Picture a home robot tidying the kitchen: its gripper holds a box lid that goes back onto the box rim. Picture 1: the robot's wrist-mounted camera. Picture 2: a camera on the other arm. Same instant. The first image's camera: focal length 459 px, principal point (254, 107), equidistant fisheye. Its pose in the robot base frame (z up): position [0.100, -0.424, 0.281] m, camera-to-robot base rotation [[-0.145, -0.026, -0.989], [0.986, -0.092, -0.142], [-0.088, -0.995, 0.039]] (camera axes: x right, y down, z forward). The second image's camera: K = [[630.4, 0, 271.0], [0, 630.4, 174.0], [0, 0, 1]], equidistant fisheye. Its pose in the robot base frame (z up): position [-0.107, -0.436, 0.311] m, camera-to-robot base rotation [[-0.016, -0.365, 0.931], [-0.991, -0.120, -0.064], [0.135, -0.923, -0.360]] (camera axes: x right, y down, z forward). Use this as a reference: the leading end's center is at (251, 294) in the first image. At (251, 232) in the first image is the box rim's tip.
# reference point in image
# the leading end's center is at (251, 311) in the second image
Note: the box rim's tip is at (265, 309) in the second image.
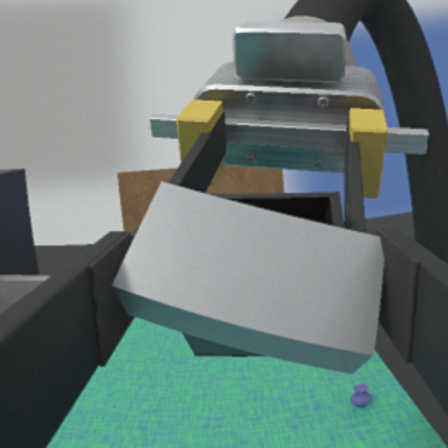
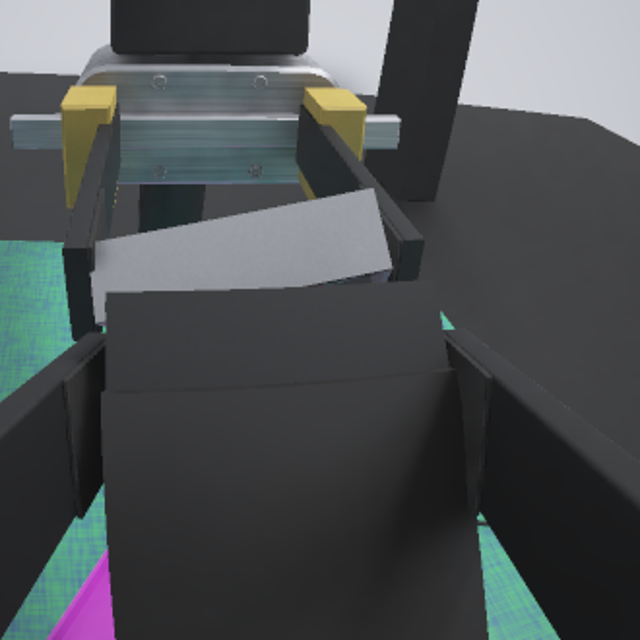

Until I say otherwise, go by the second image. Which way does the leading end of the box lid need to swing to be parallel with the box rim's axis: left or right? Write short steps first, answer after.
Leading end at (251, 311)
10 mm back along its center line: (242, 263)
If it were straight, that would be at (247, 263)
The difference has a component of 4.4 px left
At about 4.97 px/mm, that's 4.4 / 4.97 = 0.9 mm
Its tail end leans asin(0.9 / 10) = 5° that way, so its leading end points right
=> Left
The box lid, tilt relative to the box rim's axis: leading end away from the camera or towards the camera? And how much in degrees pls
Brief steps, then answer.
Leading end at (251, 311)
10 mm back along its center line: (242, 263)
If it were straight, that would be at (247, 263)
The difference has a component of 1.3 px towards the camera
At about 1.58 px/mm, that's 1.3 / 1.58 = 0.8 mm
Its tail end leans asin(0.8 / 10) = 5° that way, so its leading end points away from the camera
=> Away, 5 degrees
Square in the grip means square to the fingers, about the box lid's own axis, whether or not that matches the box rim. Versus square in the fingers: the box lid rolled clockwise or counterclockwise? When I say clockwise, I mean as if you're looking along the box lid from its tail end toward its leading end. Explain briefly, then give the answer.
Across its leading end, its midline runs from (120, 333) to (386, 284)
Square in the fingers, that would run from (113, 328) to (379, 291)
So it's rolled about 15° clockwise
=> Clockwise
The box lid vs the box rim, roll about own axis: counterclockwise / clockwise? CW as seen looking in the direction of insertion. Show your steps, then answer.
Across its leading end, its midline runs from (120, 333) to (386, 284)
Matched to the box rim, that would run from (113, 328) to (379, 291)
So it's rolled about 15° clockwise
=> Clockwise
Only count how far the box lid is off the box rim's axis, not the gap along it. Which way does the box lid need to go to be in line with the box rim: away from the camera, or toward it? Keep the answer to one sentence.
It needs to go toward the camera.
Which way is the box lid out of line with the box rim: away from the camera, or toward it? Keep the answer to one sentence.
It is out of line away from the camera.
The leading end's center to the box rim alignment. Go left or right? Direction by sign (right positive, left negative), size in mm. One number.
2.6
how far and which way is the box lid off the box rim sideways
2.6 mm left
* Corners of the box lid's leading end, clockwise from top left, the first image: (165, 217), (366, 268), (352, 374), (122, 313)
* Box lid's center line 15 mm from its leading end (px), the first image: (257, 266)
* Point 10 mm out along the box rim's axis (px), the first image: (251, 214)
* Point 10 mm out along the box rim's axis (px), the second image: (260, 253)
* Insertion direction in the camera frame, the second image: [0.08, 0.89, -0.45]
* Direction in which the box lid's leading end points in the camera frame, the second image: [0.17, 0.92, -0.36]
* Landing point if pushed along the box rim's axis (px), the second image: (252, 334)
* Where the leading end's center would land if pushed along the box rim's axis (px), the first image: (251, 300)
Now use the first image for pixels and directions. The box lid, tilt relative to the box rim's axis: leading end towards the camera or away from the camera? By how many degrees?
Towards, 4 degrees
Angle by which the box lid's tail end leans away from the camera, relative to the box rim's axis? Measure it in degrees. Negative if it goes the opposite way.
4
